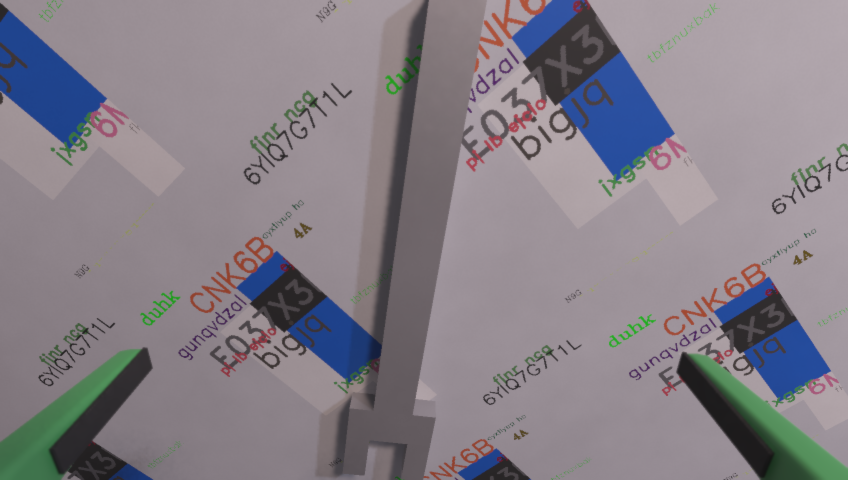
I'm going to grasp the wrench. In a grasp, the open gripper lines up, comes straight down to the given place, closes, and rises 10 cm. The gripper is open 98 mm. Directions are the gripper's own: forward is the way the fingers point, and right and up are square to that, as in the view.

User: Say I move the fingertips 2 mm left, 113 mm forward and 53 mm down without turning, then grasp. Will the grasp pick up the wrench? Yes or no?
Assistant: Yes

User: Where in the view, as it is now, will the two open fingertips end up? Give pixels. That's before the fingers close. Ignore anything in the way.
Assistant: (306, 298) and (520, 300)

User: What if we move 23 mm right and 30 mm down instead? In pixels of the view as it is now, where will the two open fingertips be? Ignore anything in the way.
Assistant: (293, 475) and (754, 477)
